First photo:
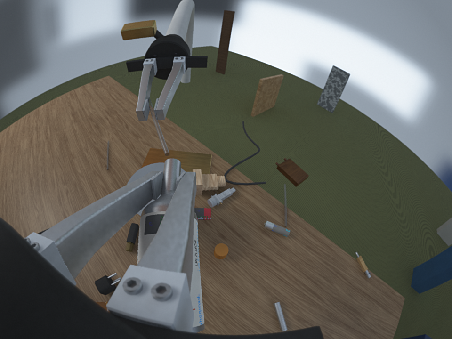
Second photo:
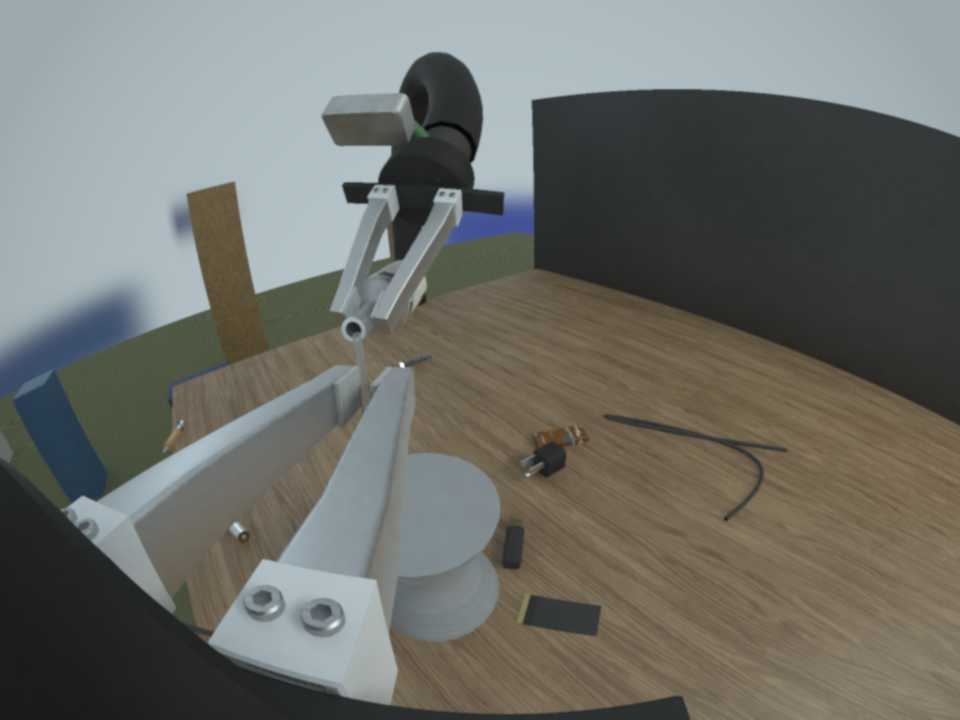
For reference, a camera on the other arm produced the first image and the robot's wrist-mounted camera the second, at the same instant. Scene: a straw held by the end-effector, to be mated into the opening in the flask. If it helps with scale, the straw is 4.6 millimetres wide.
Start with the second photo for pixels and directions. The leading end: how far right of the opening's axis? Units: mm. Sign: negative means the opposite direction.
5.9
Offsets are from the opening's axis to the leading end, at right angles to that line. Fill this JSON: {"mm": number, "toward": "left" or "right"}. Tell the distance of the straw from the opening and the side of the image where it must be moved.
{"mm": 5.9, "toward": "left"}
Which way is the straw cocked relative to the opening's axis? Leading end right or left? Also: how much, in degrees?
21° left
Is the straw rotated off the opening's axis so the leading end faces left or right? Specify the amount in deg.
21° left
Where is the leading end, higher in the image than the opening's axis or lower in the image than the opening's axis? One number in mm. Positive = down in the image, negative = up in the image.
-0.1
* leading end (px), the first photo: (167, 154)
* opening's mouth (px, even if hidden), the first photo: (172, 163)
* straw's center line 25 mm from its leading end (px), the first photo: (161, 137)
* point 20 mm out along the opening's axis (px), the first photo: (174, 147)
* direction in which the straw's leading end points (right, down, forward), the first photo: [0.46, 0.74, -0.50]
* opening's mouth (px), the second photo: (353, 329)
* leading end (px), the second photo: (356, 335)
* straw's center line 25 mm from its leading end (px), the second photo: (358, 352)
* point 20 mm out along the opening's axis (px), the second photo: (341, 341)
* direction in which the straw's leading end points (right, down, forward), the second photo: [-0.34, -0.37, 0.87]
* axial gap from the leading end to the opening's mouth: 11.0 mm
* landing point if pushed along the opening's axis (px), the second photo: (363, 329)
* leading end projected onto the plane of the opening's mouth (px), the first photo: (166, 163)
